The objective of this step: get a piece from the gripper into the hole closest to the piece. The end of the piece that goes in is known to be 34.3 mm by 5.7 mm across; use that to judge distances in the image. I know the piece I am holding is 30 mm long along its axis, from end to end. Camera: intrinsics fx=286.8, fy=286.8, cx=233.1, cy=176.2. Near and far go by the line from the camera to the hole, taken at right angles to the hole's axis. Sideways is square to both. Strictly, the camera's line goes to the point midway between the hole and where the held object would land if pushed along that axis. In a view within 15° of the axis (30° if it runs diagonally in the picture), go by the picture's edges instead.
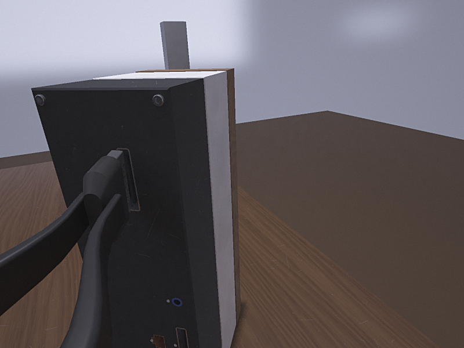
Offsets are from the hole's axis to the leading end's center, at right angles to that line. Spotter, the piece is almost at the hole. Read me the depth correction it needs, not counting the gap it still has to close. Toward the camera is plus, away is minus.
-1.5 mm
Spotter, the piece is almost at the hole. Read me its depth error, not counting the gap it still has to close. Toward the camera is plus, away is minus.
+1.5 mm
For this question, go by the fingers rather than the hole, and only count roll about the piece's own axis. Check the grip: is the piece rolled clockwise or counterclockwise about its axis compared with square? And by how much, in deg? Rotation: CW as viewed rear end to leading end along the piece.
Clockwise, 1 degree
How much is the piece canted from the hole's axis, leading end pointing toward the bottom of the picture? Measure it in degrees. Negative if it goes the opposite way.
-12
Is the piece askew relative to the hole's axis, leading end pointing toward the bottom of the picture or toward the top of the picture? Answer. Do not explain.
Up
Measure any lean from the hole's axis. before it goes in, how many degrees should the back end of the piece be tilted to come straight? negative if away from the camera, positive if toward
-6°
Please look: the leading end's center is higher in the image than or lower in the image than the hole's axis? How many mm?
Higher, 1.9 mm
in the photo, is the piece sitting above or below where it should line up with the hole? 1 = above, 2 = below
1
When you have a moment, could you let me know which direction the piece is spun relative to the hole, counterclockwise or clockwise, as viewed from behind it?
Clockwise
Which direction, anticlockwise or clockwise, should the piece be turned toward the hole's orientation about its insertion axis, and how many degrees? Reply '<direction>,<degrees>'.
anticlockwise,6
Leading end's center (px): (122, 181)
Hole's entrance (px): (128, 180)
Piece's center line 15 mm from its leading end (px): (110, 197)
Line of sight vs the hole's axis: 41 degrees
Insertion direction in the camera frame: [0.22, -0.39, 0.89]
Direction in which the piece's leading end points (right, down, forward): [0.02, -0.50, 0.86]
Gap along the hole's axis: 5.6 mm
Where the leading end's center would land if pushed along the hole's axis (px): (128, 176)
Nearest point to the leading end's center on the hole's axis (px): (122, 185)
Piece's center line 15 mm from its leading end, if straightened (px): (103, 194)
